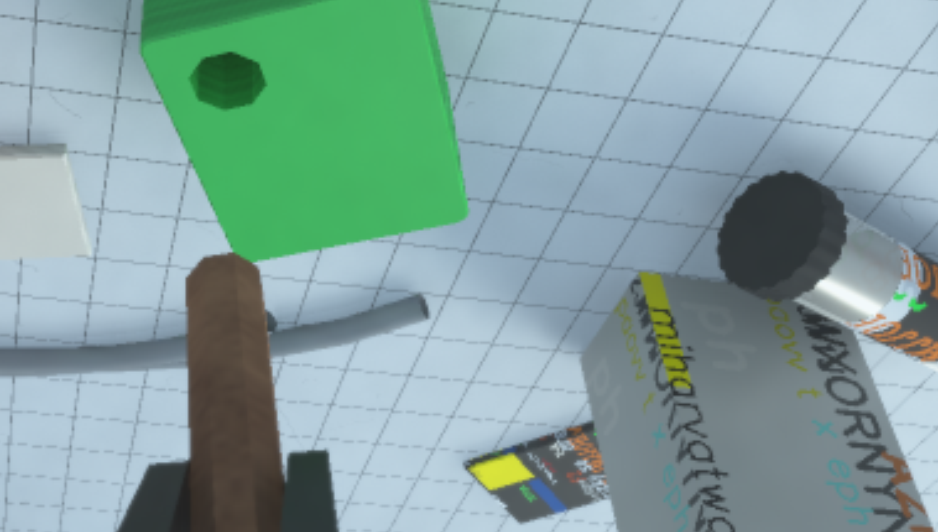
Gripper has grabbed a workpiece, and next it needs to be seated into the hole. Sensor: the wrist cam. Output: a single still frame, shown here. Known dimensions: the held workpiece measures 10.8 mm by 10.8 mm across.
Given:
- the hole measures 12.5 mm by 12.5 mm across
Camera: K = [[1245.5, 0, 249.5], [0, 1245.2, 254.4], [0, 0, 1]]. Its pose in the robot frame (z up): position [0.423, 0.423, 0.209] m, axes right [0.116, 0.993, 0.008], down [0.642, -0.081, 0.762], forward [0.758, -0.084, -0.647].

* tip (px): [224, 285]
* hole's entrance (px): [227, 81]
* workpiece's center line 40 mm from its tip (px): [237, 470]
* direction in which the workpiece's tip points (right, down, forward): [-0.05, -0.54, 0.84]
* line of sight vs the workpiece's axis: 33.8°
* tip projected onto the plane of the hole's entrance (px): [226, 76]
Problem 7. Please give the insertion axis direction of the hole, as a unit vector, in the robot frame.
[0.00, 0.00, -1.00]
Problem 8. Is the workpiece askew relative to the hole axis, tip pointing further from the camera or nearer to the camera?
further
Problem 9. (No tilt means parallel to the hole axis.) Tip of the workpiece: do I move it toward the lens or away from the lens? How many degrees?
Toward the lens, 17.3°
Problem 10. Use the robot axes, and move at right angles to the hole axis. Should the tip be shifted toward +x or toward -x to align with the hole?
+x
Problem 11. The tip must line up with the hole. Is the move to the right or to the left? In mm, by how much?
right, 0.3 mm
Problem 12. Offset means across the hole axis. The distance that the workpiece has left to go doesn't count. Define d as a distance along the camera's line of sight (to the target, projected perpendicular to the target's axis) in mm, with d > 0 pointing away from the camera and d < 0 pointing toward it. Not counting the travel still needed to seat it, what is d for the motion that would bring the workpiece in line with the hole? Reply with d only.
1.2
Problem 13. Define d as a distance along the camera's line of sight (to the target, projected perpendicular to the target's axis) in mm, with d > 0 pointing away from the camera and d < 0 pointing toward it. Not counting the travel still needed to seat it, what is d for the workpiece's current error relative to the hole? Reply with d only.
-1.2
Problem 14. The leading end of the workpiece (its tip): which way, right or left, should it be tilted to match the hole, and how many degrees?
Right, 2.4°
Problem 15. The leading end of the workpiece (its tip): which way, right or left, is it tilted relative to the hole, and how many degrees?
Left, 2.4°
